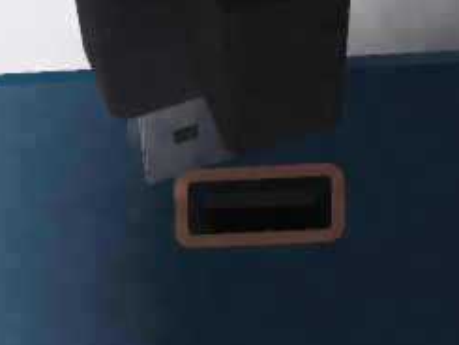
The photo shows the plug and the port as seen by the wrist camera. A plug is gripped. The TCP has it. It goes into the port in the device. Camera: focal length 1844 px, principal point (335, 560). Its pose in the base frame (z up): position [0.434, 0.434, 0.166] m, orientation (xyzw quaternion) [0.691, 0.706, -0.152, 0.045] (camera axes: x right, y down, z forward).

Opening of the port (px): (259, 205)
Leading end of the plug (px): (212, 138)
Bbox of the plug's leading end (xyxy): [128, 90, 296, 187]
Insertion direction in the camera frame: [0.07, 0.16, 0.98]
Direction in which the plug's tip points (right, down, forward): [-0.03, 0.31, 0.95]
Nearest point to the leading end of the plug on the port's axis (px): (236, 135)
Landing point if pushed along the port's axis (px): (237, 208)

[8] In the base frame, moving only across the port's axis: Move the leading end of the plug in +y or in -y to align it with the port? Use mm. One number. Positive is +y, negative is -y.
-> 1.8

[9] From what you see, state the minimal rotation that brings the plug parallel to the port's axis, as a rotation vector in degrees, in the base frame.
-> [5, 9, -2]

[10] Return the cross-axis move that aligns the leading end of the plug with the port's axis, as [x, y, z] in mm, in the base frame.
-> [-0.3, 1.8, -0.4]

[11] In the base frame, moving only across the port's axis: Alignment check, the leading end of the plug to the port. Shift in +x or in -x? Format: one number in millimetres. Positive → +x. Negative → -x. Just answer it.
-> -0.3

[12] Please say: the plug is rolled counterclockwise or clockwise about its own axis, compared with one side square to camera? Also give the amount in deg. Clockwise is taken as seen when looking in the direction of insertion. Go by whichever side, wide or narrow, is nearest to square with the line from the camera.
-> 17° counterclockwise

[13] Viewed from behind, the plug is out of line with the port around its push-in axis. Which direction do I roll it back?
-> Clockwise

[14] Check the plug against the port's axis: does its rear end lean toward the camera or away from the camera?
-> Away
